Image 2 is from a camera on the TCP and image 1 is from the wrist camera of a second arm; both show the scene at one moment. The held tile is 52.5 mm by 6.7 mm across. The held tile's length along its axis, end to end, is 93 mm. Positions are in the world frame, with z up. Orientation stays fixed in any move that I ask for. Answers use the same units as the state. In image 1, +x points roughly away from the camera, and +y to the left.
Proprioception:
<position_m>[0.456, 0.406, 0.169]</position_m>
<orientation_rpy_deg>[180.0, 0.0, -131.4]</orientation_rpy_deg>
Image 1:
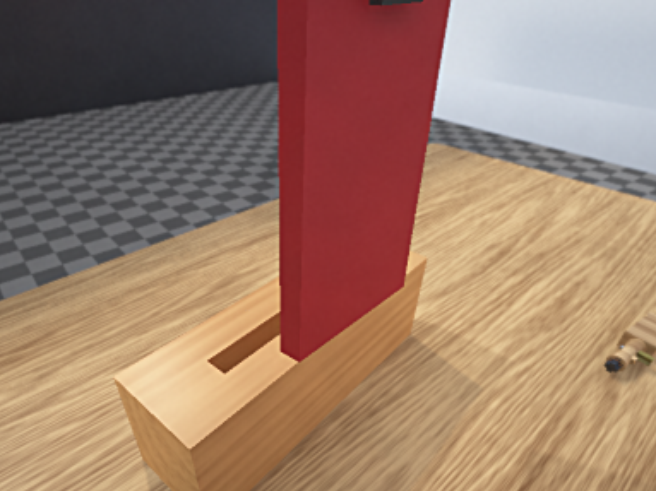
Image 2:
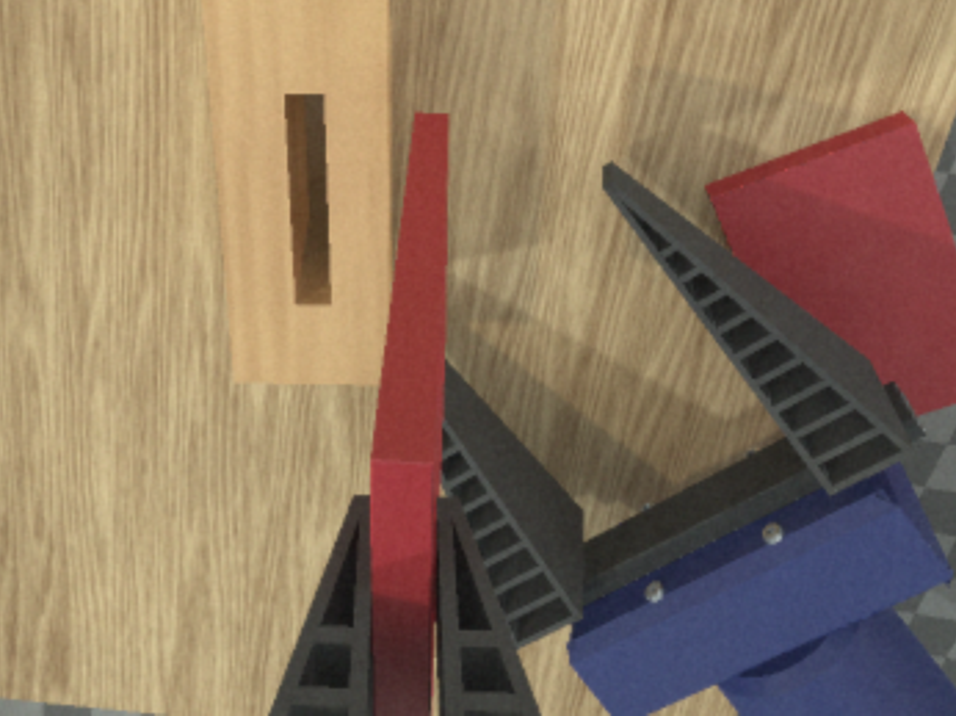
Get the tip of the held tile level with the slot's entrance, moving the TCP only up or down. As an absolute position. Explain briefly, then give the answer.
Now at [0.456, 0.406, 0.169]
Move by [0.000, 0.000, -0.016]
x: 0.456 + 0.000 = 0.456
y: 0.406 + 0.000 = 0.406
z: 0.169 - 0.016 = 0.153
Answer: [0.456, 0.406, 0.153]
